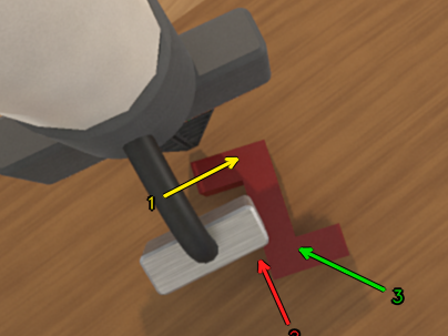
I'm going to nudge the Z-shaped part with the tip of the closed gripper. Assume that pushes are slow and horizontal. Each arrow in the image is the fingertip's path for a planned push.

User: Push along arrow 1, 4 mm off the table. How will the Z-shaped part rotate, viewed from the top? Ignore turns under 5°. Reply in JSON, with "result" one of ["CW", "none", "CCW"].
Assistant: {"result": "CW"}
